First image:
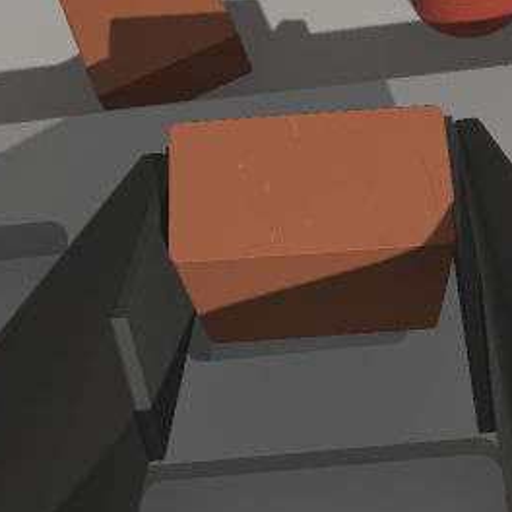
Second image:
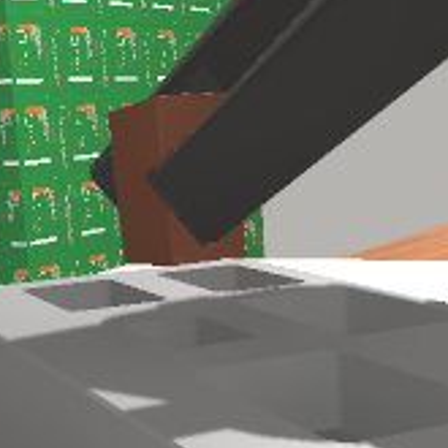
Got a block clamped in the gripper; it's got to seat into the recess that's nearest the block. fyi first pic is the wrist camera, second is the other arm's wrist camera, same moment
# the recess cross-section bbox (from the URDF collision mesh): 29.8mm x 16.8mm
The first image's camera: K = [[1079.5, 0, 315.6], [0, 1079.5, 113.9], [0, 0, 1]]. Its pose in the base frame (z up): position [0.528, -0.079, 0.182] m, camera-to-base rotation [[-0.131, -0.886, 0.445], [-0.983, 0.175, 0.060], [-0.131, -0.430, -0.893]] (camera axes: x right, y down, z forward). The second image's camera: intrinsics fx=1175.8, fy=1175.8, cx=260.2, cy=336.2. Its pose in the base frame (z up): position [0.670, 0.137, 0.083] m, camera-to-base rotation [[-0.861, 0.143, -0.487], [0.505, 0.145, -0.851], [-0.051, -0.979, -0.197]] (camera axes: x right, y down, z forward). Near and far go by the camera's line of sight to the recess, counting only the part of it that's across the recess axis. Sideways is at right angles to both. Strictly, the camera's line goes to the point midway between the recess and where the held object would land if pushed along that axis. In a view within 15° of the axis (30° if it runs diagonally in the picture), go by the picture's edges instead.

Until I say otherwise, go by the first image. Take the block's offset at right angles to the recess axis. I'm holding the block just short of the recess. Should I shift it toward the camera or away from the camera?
I should shift it away from the camera.

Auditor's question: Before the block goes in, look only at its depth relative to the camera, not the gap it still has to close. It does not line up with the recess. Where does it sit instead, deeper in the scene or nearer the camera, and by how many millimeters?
Nearer the camera, 4 mm

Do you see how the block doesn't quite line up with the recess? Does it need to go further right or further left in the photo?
It needs to go further left.

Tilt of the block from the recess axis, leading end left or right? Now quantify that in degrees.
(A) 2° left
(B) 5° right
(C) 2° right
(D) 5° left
D

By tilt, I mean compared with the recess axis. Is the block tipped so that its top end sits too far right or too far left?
right

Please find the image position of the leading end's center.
[320, 277]

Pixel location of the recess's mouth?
[294, 291]

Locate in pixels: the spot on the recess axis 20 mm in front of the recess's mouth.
[269, 244]

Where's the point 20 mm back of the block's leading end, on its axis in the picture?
[313, 219]

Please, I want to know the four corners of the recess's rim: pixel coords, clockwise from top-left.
[186, 244], [397, 222], [409, 342], [187, 363]

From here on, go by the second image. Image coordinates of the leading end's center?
[183, 260]

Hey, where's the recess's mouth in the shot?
[186, 331]

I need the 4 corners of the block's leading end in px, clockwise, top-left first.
[123, 264], [191, 256], [248, 256], [174, 265]

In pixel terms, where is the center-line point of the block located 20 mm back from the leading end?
[172, 157]

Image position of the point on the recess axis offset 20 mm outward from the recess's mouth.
[179, 227]

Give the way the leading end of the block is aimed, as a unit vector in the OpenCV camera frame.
[0.10, 0.99, 0.12]

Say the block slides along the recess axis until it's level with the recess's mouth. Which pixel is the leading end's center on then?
[187, 325]

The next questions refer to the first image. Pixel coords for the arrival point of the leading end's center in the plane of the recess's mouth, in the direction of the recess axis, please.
[332, 305]

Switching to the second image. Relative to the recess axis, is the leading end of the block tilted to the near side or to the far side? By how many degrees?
5° to the near side

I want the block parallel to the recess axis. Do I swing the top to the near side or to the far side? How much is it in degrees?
5° to the near side
